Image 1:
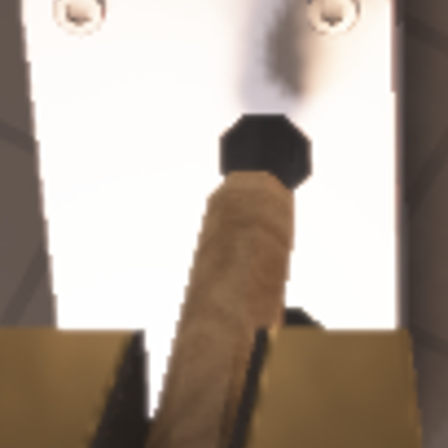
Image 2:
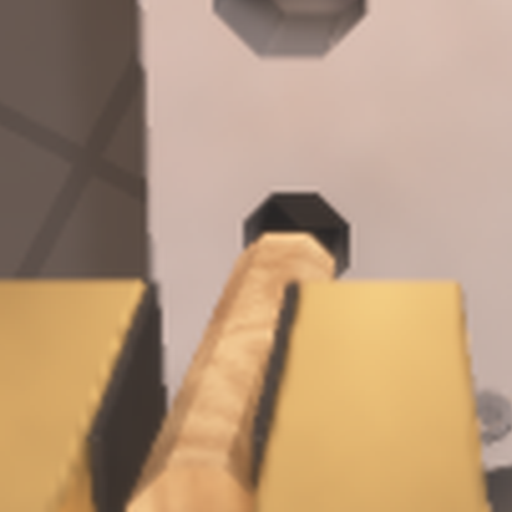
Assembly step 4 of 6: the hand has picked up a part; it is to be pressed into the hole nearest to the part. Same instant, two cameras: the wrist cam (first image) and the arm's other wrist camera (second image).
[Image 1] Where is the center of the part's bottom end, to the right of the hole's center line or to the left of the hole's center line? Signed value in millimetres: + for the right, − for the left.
-0.2

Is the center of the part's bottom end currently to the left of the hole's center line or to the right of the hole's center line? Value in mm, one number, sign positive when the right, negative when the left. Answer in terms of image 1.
-0.2
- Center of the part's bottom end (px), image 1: (252, 211)
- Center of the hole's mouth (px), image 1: (265, 156)
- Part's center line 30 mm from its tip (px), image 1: (215, 395)
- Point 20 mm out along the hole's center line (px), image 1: (245, 258)
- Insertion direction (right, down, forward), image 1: [0.00, -0.49, 0.87]
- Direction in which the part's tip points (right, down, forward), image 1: [0.00, -0.49, 0.87]
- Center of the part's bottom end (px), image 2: (286, 279)
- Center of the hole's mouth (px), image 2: (296, 244)
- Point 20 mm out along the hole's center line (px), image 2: (271, 316)
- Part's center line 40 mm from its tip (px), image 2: (221, 463)
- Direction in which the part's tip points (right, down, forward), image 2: [0.00, -0.26, 0.97]
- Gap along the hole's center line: 11.0 mm
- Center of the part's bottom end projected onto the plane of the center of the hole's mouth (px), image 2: (299, 242)
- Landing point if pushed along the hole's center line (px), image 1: (263, 158)

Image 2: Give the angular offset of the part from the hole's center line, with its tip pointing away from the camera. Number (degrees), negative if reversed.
0

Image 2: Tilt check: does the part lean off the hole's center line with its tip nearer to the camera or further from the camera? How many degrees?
0°
